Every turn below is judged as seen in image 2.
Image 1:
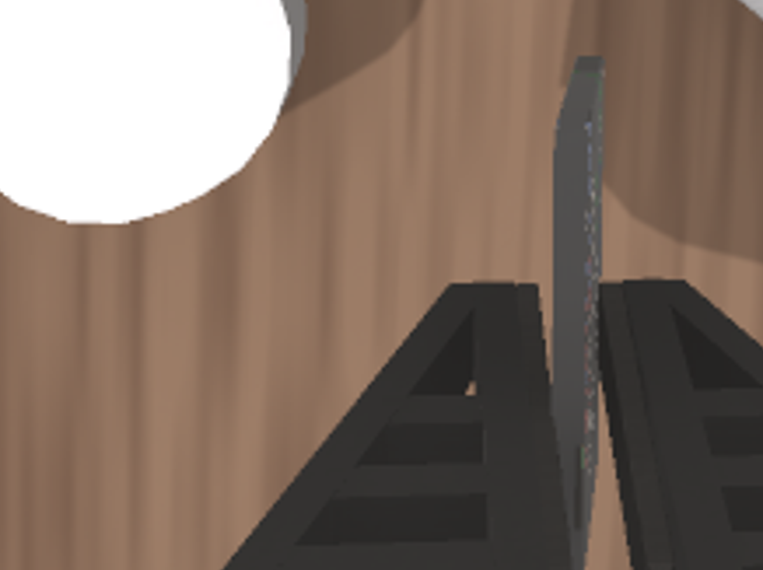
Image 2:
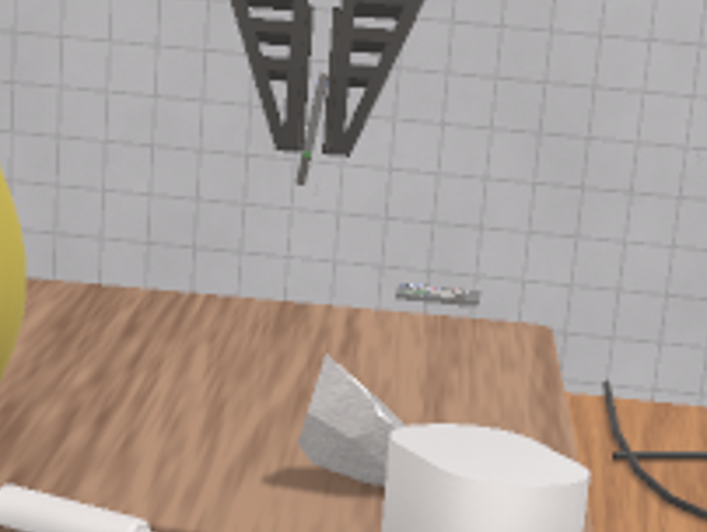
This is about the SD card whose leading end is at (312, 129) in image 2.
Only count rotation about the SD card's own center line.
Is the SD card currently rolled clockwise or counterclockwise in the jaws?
clockwise

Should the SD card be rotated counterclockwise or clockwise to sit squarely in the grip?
counterclockwise
